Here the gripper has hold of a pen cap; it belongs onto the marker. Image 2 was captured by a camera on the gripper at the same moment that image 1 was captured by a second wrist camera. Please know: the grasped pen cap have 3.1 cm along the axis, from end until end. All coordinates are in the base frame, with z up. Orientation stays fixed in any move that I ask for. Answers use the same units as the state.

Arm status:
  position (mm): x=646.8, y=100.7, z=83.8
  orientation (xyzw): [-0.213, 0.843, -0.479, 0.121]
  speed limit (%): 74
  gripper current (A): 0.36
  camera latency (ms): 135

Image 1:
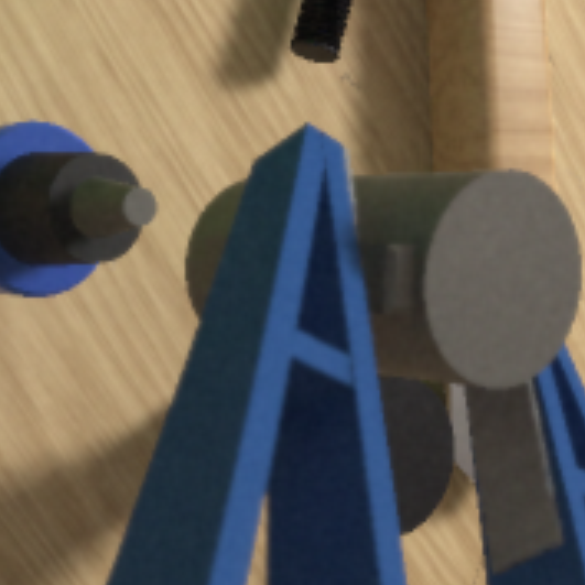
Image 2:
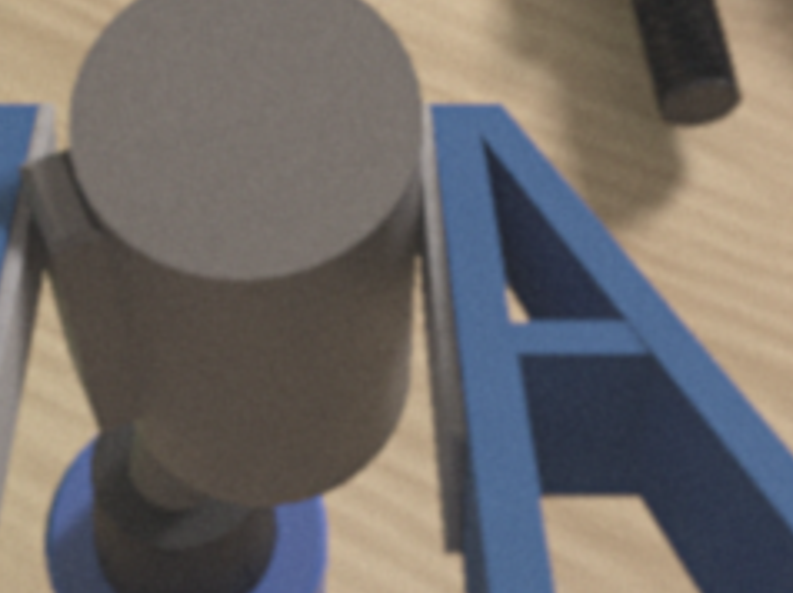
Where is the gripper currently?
x=646.8, y=100.7, z=83.8

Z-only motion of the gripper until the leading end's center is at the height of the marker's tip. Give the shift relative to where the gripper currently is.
x=0.0, y=0.0, z=-13.4
